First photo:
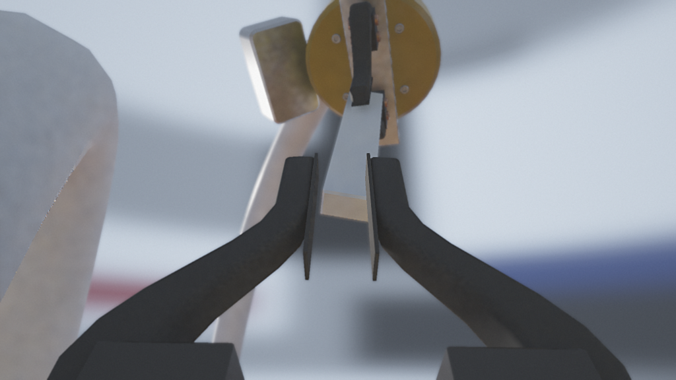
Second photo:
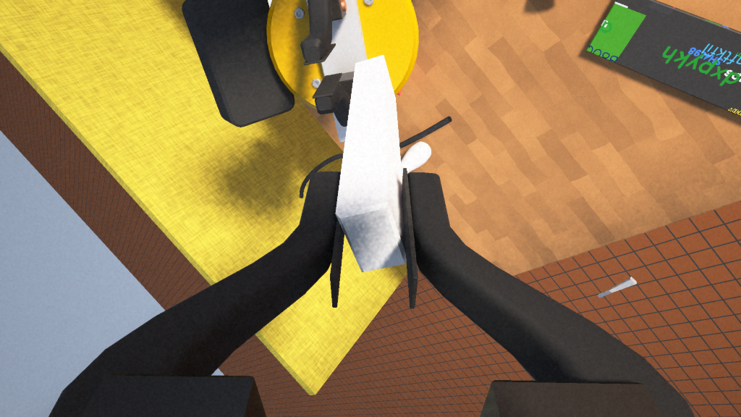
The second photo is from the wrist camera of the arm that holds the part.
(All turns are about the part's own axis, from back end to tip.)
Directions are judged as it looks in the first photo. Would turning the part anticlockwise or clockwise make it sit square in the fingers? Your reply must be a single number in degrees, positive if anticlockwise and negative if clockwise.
17

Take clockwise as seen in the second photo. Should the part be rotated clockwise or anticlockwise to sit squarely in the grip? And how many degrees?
Clockwise, 17°

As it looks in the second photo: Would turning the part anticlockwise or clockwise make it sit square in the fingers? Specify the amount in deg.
Clockwise, 17°
